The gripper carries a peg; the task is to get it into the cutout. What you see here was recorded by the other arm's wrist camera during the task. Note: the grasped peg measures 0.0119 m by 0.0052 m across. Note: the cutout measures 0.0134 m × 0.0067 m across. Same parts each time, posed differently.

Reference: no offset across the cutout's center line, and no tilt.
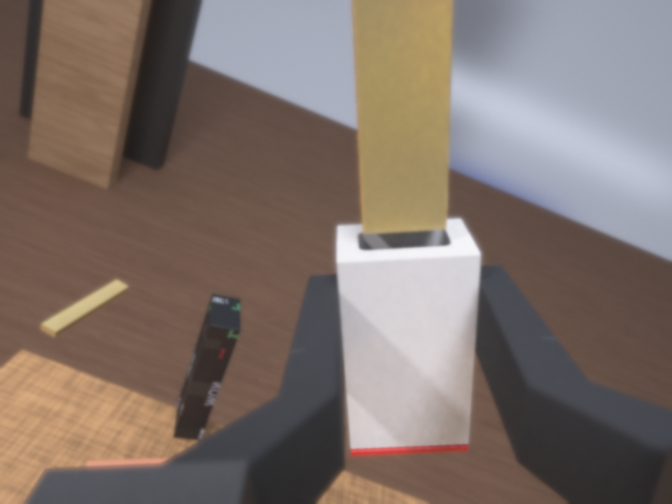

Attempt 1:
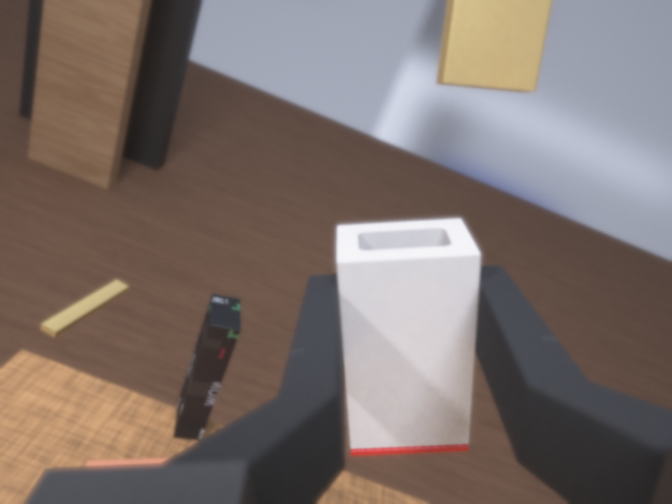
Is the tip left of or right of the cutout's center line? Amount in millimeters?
Right, 10.5 mm
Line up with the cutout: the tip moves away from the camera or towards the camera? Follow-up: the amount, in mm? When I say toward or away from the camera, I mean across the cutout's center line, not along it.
Towards, 2.3 mm
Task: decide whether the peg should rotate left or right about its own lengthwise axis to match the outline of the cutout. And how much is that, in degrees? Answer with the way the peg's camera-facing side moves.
0°
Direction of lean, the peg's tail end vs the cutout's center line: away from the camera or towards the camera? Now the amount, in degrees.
Away, 12°
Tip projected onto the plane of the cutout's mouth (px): [475, 233]
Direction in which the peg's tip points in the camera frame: [-0.09, 0.96, 0.27]
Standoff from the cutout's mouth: 20.8 mm

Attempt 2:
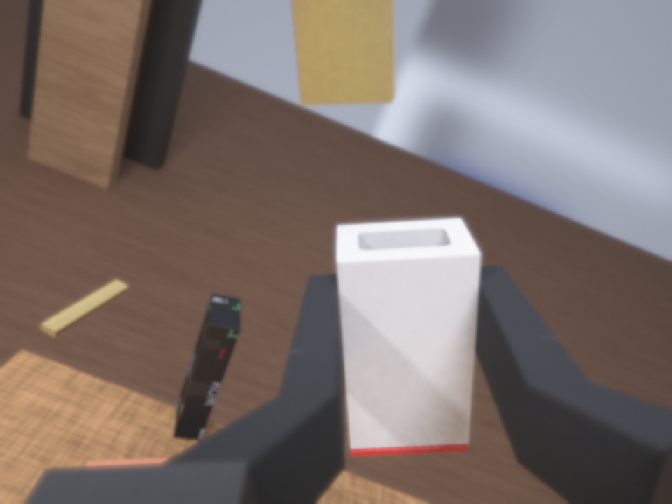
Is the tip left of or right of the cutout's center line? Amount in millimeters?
Left, 6.9 mm
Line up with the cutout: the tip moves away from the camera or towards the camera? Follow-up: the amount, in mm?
Towards, 0.1 mm
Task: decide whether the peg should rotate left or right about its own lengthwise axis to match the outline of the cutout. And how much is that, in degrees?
Right, 12°
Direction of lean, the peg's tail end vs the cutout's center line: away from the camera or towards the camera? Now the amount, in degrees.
Towards, 2°
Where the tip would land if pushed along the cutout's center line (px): [356, 240]
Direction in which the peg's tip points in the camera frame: [0.07, 0.88, 0.46]
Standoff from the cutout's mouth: 20.3 mm

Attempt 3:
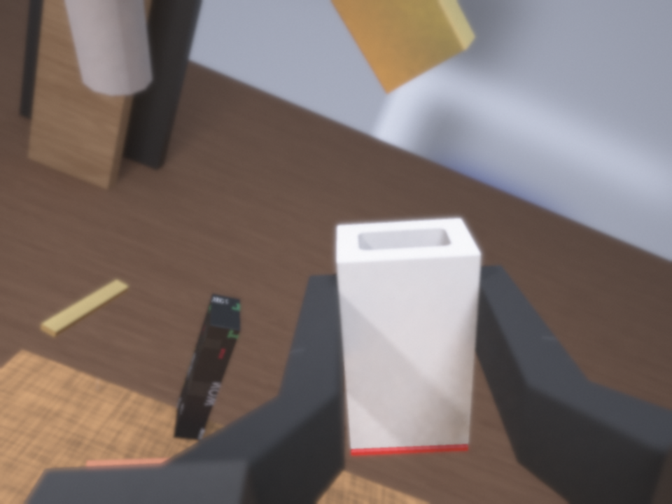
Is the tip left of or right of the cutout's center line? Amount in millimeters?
Right, 3.5 mm
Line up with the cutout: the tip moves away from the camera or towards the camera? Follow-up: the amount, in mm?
Towards, 0.5 mm
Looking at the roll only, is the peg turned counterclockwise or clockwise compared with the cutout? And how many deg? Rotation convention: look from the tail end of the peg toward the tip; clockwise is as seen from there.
Clockwise, 27°
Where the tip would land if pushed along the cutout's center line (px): [427, 237]
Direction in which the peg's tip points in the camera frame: [0.55, 0.77, 0.32]
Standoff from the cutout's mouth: 23.9 mm

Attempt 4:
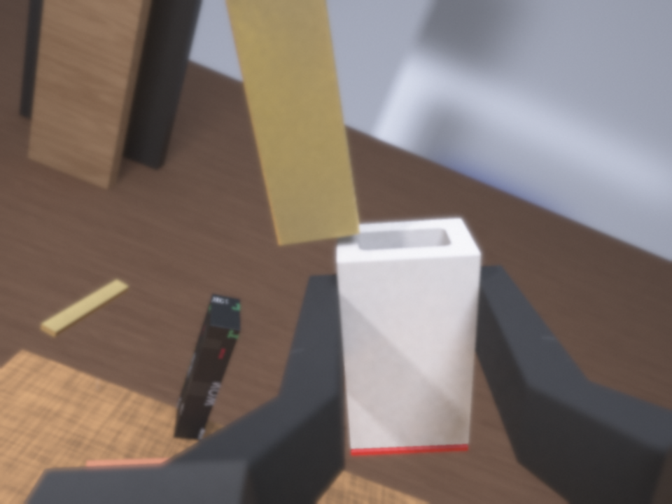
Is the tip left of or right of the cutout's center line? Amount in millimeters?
Left, 12.3 mm
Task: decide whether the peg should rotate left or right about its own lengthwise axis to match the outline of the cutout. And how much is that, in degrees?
0°
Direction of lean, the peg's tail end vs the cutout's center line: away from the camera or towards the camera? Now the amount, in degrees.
Away, 2°
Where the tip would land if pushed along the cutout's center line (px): [320, 243]
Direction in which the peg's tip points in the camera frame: [0.15, 0.90, 0.40]
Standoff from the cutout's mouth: 1.7 mm

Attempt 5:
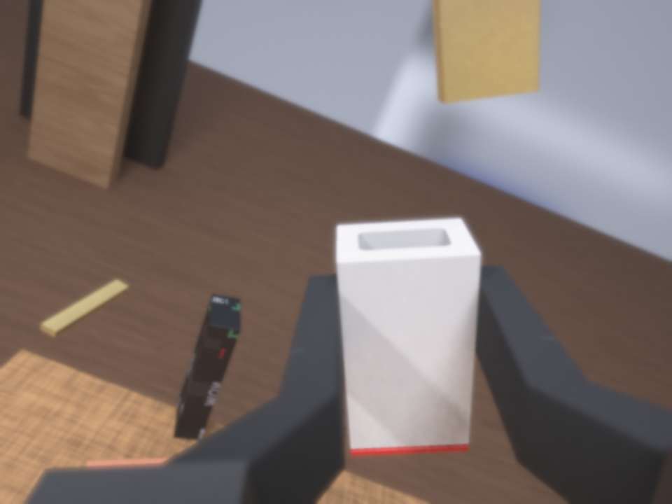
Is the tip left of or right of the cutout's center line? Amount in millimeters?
Right, 10.7 mm
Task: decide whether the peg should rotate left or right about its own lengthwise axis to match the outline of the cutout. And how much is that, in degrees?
0°
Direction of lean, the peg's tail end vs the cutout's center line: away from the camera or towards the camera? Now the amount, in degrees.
Away, 3°
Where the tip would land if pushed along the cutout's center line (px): [478, 236]
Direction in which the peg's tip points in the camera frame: [0.13, 0.92, 0.37]
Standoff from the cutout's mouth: 19.9 mm

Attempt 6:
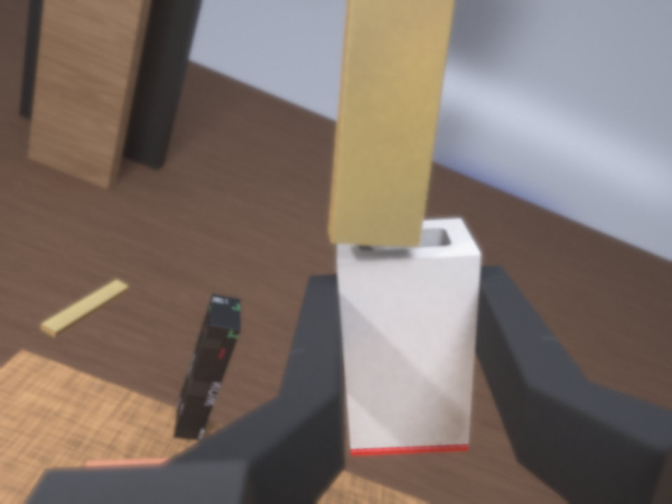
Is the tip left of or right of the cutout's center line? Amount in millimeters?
Left, 4.2 mm
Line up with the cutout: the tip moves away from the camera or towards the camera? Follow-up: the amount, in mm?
Away, 6.1 mm
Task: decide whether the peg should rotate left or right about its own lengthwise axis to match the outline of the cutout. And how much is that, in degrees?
Left, 5°
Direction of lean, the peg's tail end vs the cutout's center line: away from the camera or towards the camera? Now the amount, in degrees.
Away, 6°
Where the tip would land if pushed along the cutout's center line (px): [373, 258]
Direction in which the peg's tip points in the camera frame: [-0.08, 0.93, 0.35]
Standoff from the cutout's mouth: 2.9 mm

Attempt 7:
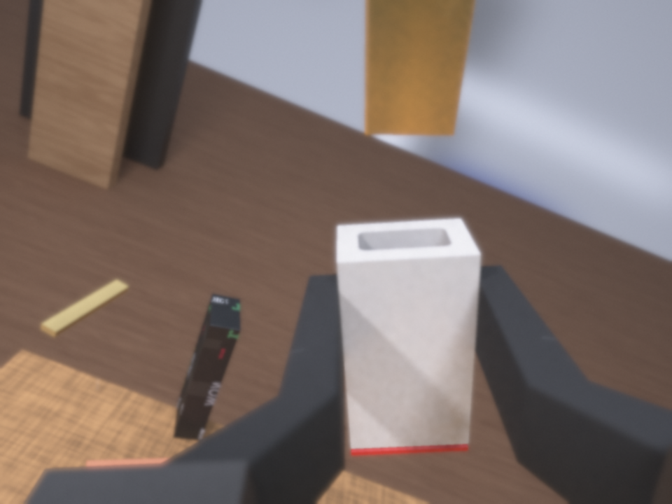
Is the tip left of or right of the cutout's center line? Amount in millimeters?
Right, 0.9 mm
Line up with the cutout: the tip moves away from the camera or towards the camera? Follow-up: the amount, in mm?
Towards, 1.4 mm
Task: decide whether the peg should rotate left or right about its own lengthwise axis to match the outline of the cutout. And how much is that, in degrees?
Right, 5°
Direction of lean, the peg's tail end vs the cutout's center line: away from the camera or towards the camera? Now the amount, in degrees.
Towards, 22°
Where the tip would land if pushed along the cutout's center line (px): [409, 234]
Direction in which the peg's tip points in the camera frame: [0.04, 0.67, 0.74]
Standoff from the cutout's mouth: 16.5 mm
